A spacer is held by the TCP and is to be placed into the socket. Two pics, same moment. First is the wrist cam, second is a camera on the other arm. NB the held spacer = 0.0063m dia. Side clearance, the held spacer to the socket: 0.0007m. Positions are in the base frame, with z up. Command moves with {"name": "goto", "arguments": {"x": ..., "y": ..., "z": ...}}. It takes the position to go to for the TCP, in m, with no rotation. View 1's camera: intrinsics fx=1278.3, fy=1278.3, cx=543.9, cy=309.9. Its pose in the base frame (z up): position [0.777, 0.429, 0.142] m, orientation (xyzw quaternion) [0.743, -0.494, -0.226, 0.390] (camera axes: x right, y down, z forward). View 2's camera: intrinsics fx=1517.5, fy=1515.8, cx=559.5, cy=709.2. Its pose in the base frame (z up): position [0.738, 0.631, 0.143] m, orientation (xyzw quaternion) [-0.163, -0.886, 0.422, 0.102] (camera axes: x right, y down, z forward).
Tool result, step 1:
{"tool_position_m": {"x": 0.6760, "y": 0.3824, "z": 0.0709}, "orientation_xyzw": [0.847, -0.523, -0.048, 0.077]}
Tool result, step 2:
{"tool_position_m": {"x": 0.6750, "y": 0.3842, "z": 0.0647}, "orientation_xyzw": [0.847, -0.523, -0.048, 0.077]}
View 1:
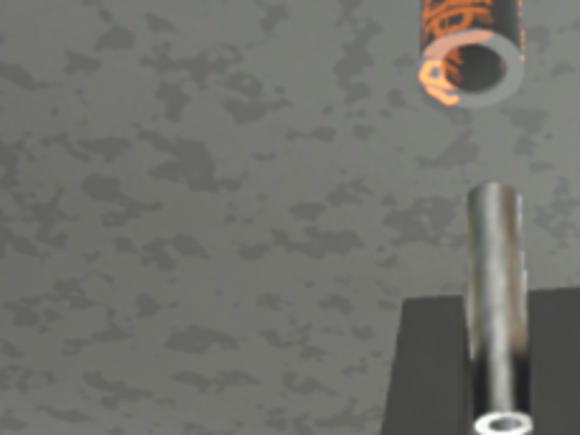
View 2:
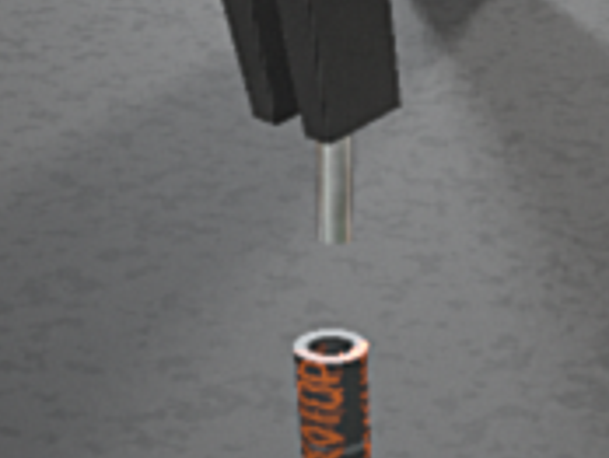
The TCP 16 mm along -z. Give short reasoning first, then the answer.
Now at {"x": 0.6750, "y": 0.3842, "z": 0.0647}
Move by {"x": 0.0000, "y": 0.0000, "z": -0.0160}
x: 0.6750 + 0.0000 = 0.6750
y: 0.3842 + 0.0000 = 0.3842
z: 0.0647 - 0.0160 = 0.0487
Answer: {"name": "goto", "arguments": {"x": 0.6750, "y": 0.3842, "z": 0.0487}}
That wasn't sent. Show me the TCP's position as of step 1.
{"x": 0.6760, "y": 0.3824, "z": 0.0709}
